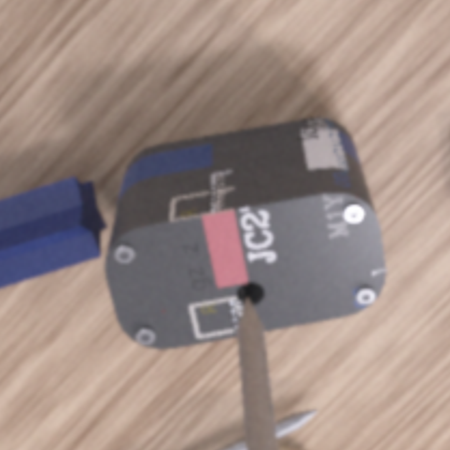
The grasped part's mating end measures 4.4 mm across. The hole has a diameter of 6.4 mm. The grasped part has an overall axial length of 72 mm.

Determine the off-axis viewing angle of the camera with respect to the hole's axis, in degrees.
38°

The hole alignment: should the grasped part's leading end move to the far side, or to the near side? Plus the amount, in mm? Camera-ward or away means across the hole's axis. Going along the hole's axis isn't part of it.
far side, 29.9 mm

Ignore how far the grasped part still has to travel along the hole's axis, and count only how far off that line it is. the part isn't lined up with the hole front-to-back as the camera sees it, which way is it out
forward, toward the camera

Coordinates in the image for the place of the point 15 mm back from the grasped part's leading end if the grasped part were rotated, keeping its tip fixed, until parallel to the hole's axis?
(250, 364)

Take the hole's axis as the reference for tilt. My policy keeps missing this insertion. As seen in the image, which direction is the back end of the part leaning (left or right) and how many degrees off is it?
Right, 2 degrees

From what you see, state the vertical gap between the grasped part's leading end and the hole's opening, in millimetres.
40.2 mm

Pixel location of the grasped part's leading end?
(247, 299)

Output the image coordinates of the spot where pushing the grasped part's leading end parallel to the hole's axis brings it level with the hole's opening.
(242, 177)

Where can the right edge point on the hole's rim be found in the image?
(264, 293)

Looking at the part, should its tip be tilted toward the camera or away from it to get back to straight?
away

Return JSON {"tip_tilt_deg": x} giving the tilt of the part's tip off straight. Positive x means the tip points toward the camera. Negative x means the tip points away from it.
{"tip_tilt_deg": 6}

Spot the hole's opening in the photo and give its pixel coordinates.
(250, 294)

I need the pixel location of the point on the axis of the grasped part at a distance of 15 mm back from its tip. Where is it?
(254, 372)
